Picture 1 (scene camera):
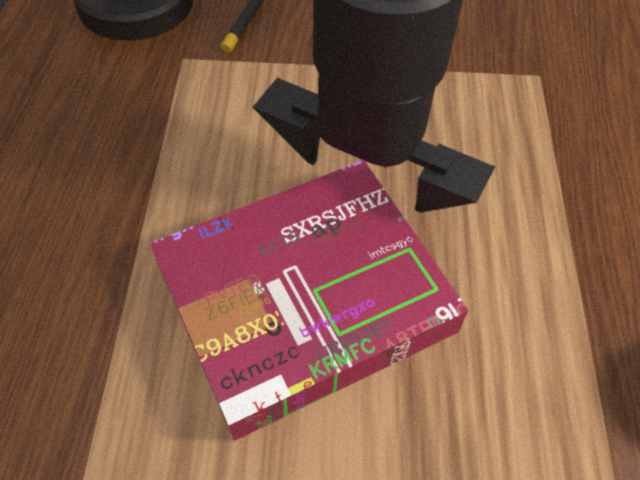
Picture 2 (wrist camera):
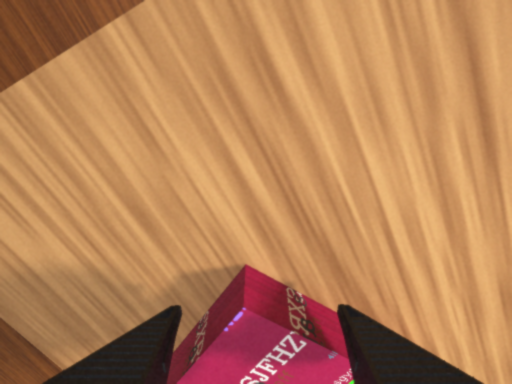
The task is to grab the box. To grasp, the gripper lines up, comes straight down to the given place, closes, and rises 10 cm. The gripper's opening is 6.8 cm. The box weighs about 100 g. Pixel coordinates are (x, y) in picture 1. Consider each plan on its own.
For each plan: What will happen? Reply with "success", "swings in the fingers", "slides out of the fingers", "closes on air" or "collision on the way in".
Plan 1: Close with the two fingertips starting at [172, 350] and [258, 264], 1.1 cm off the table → collision on the way in
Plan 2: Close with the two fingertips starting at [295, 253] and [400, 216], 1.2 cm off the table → collision on the way in
